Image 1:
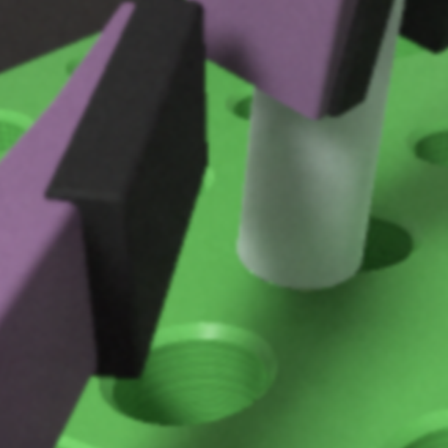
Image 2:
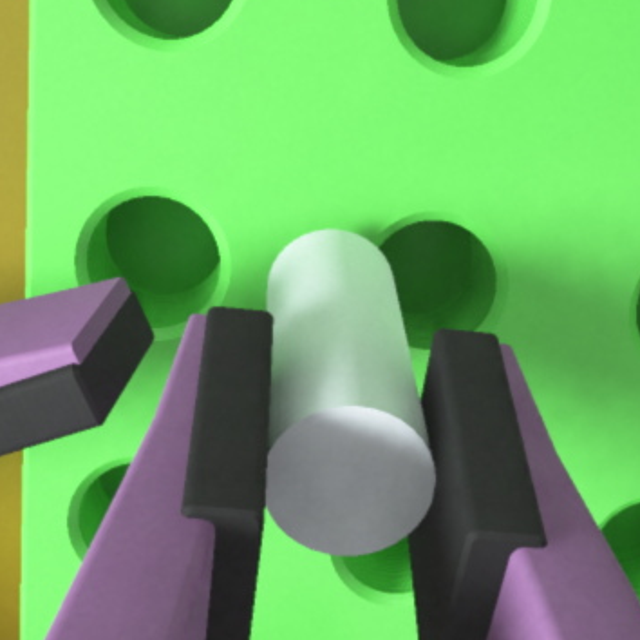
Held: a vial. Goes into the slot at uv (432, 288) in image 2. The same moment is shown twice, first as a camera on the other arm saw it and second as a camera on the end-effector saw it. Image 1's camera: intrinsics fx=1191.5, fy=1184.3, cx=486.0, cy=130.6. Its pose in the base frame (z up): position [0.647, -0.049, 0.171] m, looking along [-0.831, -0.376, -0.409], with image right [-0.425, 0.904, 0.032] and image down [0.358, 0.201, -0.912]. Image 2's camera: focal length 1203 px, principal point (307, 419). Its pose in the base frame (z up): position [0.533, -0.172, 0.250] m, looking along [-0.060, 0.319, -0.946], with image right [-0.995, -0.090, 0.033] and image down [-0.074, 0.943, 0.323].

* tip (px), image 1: (299, 257)
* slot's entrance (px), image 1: (352, 236)
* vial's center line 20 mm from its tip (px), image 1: (314, 139)
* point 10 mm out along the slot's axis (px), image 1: (351, 180)
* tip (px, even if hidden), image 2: (330, 287)
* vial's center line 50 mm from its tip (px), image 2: (346, 465)
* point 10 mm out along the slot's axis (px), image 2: (441, 304)
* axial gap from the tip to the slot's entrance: 4.1 mm
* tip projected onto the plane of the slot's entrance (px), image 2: (328, 281)
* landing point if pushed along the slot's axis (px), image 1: (300, 280)

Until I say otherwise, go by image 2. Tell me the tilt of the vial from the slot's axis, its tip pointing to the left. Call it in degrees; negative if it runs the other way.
-0.8

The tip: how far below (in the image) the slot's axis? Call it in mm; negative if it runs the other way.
-1.1

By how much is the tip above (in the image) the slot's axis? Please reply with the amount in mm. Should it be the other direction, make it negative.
1.1

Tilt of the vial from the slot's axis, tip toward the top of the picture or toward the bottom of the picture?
up

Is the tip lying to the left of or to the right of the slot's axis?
left
